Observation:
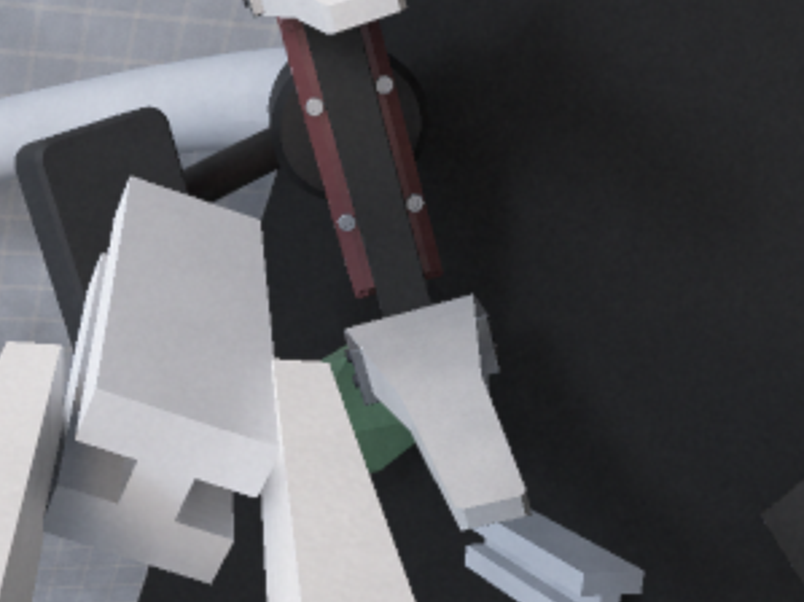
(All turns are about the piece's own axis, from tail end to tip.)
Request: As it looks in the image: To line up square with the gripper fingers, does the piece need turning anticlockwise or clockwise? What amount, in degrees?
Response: 17 degrees anticlockwise

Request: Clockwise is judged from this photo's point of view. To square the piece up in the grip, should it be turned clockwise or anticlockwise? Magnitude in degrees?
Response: 17 degrees anticlockwise

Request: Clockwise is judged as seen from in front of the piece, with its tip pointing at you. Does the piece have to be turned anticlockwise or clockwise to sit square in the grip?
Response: clockwise
